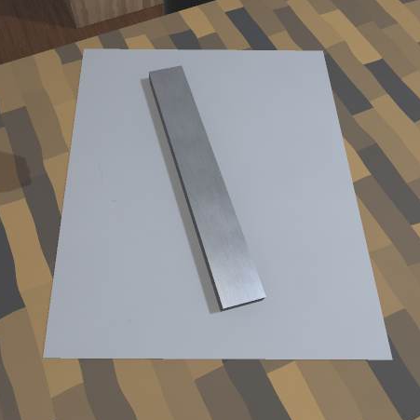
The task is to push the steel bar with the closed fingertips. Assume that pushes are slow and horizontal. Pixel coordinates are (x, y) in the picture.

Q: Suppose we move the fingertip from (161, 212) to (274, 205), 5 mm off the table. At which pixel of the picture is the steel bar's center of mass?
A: (198, 172)

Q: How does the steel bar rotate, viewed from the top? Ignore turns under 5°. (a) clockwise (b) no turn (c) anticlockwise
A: c
